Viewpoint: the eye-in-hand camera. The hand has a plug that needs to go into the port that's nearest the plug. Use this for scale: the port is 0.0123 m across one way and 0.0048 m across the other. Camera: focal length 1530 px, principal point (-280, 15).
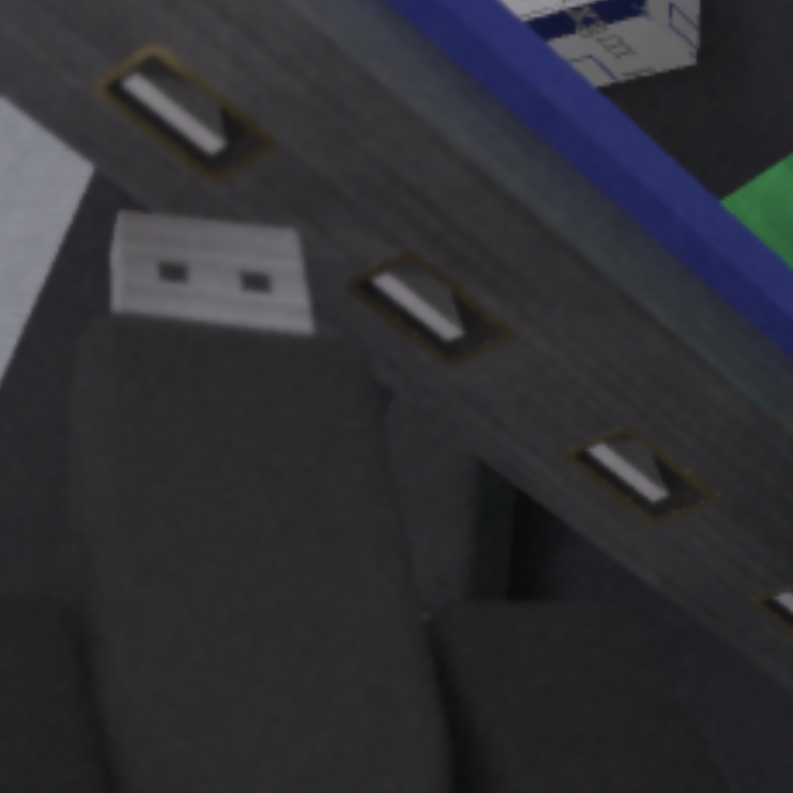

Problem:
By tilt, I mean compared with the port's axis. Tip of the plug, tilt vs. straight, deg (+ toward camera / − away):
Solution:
-3°
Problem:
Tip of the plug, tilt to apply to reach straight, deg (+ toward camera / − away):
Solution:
3°
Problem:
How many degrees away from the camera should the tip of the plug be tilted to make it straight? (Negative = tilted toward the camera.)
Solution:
-3°
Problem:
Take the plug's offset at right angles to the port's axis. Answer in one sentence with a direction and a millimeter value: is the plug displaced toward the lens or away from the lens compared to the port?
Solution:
It is displaced 4.2 mm away from the lens.
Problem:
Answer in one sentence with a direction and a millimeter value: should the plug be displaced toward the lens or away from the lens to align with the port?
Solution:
It should be displaced 4.2 mm toward the lens.
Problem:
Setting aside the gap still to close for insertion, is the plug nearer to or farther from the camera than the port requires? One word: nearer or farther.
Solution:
farther
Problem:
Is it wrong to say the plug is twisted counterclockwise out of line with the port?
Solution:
No
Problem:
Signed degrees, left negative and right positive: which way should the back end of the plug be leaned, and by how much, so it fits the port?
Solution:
+2°
